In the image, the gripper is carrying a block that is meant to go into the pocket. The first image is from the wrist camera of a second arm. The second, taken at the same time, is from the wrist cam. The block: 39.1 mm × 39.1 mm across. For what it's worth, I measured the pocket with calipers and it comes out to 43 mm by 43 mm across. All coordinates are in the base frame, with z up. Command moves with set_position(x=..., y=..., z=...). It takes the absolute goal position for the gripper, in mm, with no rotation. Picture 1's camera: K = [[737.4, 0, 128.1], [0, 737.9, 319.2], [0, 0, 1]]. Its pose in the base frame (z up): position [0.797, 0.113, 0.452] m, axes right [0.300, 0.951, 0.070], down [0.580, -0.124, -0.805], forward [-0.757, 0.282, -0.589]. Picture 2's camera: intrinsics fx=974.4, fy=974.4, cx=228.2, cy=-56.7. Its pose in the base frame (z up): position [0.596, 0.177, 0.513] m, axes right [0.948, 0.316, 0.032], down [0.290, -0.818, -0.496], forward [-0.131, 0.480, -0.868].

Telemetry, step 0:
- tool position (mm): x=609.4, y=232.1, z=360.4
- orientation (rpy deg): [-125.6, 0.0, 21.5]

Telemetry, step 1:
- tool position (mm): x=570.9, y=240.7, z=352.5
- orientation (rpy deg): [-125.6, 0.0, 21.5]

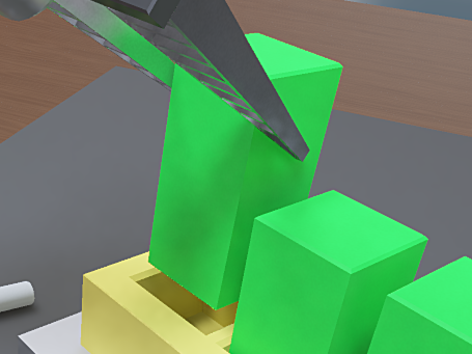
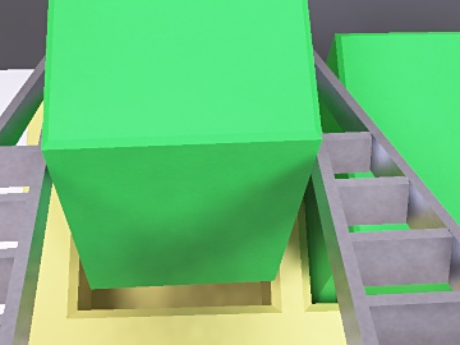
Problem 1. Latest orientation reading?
[-125.6, 0.0, 21.5]
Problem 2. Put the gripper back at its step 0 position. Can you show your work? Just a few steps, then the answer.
Now at x=570.9, y=240.7, z=352.5
Move by x=38.5, y=-8.6, z=7.9
x: 570.9 + 38.5 = 609.4
y: 240.7 - 8.6 = 232.1
z: 352.5 + 7.9 = 360.4
Answer: set_position(x=609.4, y=232.1, z=360.4)
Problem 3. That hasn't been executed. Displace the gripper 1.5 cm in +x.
set_position(x=585.9, y=240.7, z=352.5)
